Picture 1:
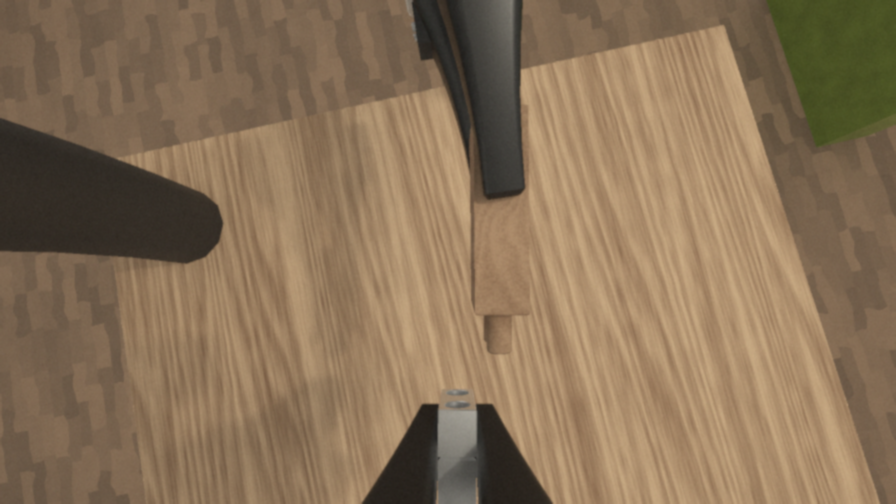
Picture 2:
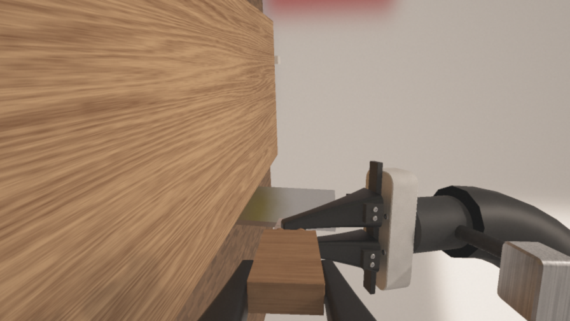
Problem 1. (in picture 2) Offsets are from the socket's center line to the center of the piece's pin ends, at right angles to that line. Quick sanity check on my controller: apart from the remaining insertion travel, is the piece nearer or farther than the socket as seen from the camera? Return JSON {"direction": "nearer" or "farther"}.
{"direction": "nearer"}
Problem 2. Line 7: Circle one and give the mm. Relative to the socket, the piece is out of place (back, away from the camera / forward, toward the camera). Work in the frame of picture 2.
Forward, toward the camera, 14 mm
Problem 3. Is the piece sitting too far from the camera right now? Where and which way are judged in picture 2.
No
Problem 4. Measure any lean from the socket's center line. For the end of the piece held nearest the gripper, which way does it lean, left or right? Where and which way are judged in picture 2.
right
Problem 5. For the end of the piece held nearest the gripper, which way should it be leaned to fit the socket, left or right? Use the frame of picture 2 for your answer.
left
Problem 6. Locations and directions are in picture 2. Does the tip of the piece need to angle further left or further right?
Further right
